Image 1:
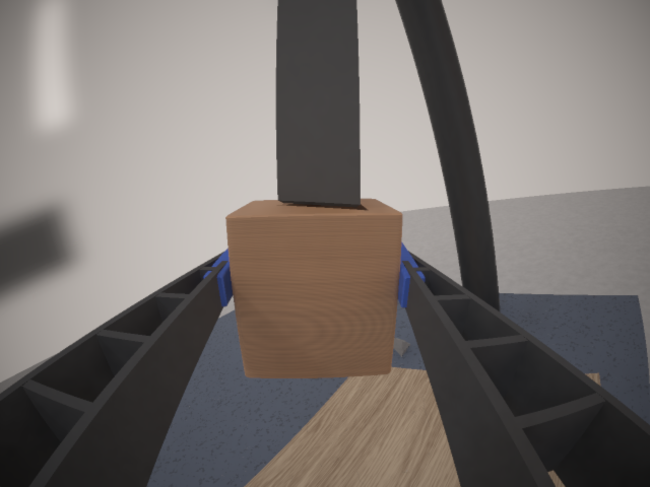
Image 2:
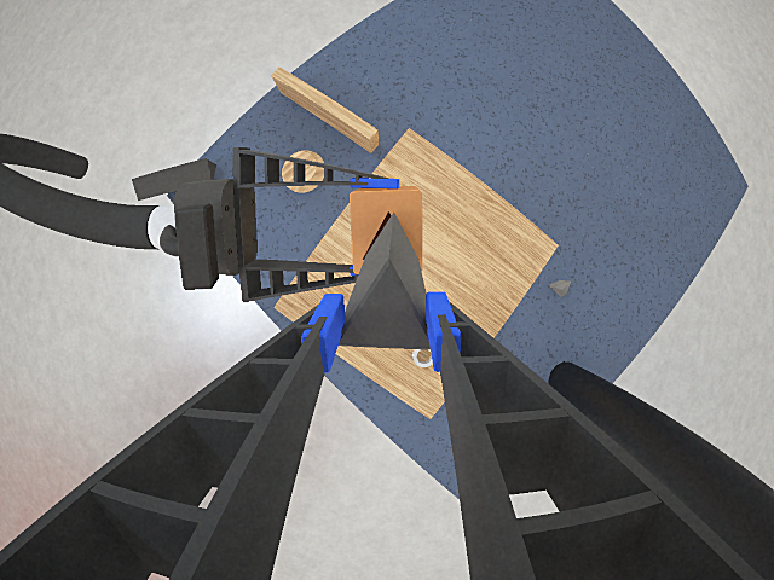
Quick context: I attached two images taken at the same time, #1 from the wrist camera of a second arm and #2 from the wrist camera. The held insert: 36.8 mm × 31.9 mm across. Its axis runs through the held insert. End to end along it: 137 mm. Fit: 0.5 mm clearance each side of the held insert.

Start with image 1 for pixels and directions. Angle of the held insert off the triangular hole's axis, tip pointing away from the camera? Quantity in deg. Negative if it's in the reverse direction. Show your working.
If it were straight, the held insert would be seen about 84° from end-on
It's seen about 84° from end-on
Its back end leans 84 - 84 = 0°
Answer: 0
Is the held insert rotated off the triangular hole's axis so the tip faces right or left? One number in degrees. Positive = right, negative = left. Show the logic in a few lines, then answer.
Tip at [330, 202]
50 mm back along its center line: [328, 80]
If it were straight, that would be at [329, 80]
The difference has a component of 0.7 px left
At about 2.52 px/mm, that's 0.7 / 2.52 = 0.3 mm
Its back end leans asin(0.3 / 50) = 0° that way
Answer: 0
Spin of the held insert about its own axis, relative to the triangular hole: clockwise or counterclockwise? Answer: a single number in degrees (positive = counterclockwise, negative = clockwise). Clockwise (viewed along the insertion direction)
-4
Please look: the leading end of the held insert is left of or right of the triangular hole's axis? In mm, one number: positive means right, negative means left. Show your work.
Tip at [330, 202], triangular hole at [332, 204]
Gap along the axis ≈ 0.4 mm
Pushed straight in, it lands at [330, 203]
Its miss has a component of 2.4 px left
Scale that way ≈ 2.51 px/mm
Offset = 2.4 / 2.51 = 1.0 mm
Answer: -1.0
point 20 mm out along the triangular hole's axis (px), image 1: [332, 153]
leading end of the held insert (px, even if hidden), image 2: [392, 242]
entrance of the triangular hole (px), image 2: [389, 243]
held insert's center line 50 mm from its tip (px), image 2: [391, 259]
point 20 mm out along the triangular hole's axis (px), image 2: [388, 249]
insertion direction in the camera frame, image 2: [0.01, -0.34, 0.94]
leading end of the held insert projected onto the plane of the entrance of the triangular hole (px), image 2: [392, 242]
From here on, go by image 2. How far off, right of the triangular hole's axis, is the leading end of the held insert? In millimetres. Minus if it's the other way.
2.3
